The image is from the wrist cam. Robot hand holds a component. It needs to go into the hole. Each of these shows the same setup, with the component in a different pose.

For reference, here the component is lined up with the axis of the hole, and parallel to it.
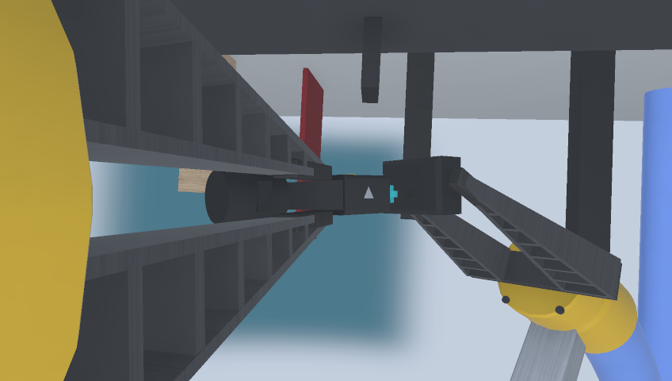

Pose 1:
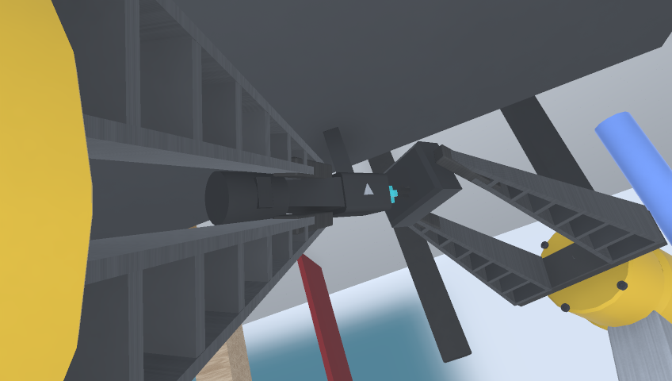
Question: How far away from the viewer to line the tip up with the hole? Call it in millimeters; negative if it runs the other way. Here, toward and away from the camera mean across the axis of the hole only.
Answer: 1.3
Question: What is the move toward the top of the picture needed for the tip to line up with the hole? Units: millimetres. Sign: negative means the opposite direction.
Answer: 0.9
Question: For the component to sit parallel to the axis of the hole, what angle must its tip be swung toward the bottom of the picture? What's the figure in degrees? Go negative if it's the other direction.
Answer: 0
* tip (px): (391, 194)

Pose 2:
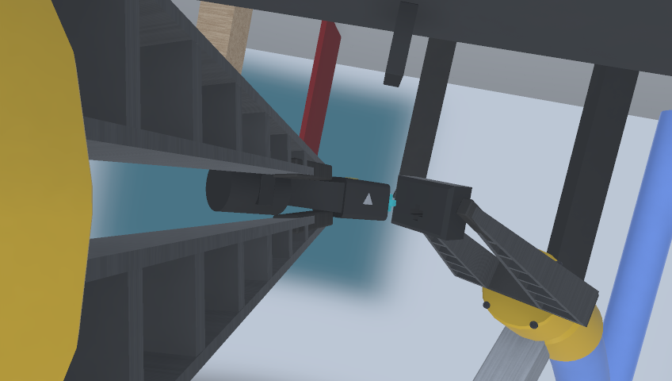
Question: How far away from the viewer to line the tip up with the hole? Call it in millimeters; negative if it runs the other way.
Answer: 4.8
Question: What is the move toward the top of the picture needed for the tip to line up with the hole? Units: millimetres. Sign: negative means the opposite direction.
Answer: -4.3
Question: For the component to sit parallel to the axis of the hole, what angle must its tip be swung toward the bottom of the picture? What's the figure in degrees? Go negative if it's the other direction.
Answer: -3
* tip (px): (389, 202)

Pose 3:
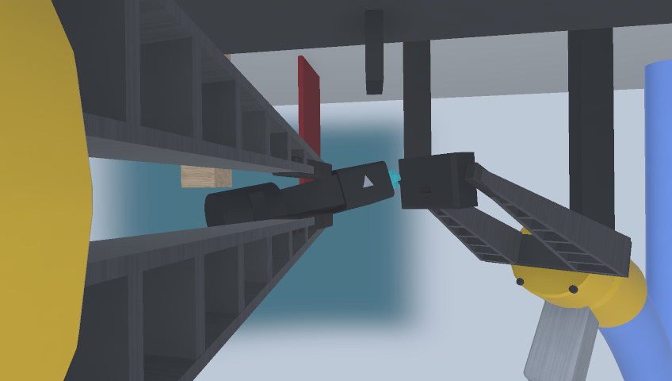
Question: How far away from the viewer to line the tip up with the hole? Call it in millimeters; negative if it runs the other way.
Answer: 3.6
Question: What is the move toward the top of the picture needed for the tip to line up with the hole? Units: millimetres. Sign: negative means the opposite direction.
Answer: -6.2
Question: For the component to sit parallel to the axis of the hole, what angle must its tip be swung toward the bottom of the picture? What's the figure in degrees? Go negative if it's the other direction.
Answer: 6
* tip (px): (394, 178)
